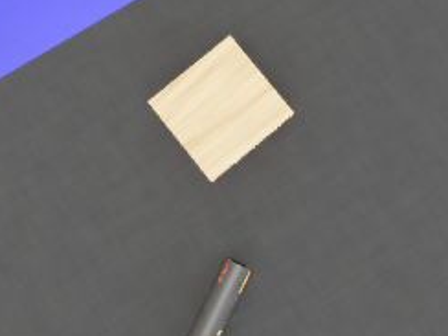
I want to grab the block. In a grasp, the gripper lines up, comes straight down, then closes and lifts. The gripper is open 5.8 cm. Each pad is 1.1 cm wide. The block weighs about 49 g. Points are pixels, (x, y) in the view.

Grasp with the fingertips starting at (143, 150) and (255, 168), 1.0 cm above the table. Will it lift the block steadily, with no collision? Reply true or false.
false
